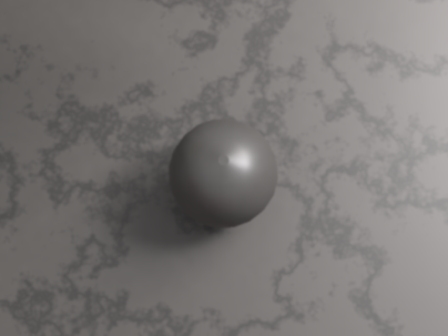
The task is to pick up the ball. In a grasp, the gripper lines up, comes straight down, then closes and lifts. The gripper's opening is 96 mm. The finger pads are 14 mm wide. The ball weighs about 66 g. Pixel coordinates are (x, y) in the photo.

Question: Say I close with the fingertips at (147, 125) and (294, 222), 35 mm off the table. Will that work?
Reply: Yes
